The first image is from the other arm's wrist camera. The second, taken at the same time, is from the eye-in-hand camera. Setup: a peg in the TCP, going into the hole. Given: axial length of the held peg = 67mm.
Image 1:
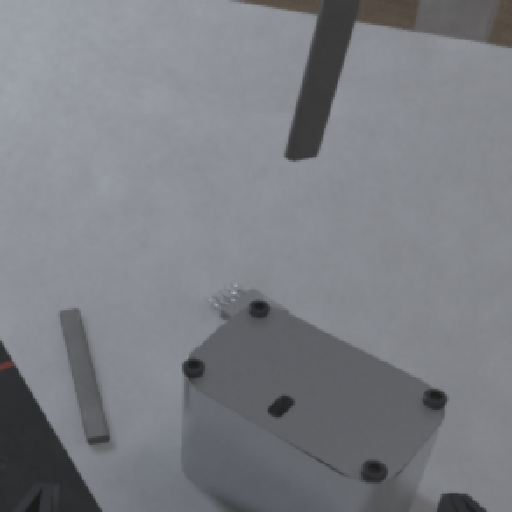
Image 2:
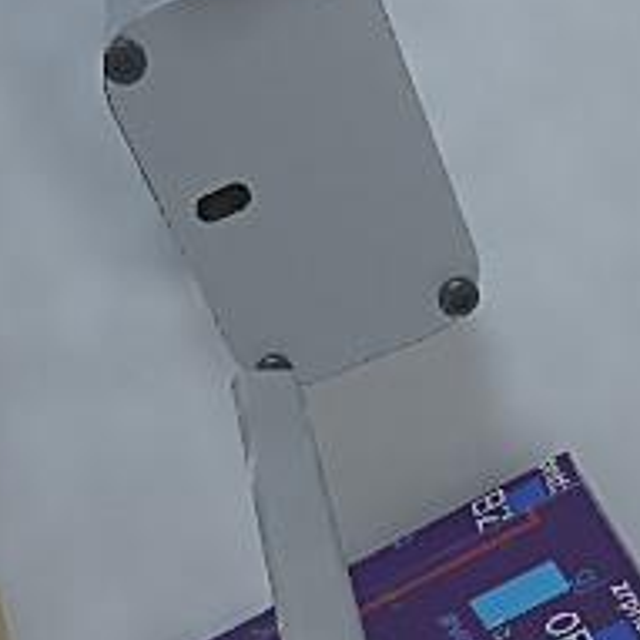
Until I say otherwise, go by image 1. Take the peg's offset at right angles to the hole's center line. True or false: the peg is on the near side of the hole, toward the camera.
False
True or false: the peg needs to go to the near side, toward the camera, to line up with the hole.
True
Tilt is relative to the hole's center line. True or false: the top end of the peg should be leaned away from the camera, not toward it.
True
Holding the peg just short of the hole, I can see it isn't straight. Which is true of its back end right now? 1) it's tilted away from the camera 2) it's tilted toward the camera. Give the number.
2
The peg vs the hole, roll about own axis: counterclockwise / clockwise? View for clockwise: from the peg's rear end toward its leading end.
clockwise
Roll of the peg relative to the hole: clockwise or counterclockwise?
clockwise
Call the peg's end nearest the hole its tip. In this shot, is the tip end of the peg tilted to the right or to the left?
It's tilted to the left.
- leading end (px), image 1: (301, 154)
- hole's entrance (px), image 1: (280, 406)
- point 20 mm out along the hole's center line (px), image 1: (288, 357)
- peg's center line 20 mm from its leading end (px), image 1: (322, 73)
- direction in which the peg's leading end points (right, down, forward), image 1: [-0.05, 0.60, 0.80]
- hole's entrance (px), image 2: (223, 202)
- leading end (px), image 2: (265, 383)
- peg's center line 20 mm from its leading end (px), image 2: (288, 483)
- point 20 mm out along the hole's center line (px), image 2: (229, 253)
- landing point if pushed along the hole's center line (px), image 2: (230, 153)
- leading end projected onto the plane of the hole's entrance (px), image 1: (268, 385)
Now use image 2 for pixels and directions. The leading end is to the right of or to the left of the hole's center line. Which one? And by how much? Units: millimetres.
2.3 mm right
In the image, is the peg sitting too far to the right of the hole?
Yes
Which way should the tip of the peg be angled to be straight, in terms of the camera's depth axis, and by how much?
Away from the camera, 6°
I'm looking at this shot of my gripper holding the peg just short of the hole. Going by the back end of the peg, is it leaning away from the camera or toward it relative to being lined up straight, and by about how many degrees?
Away from the camera, 6°
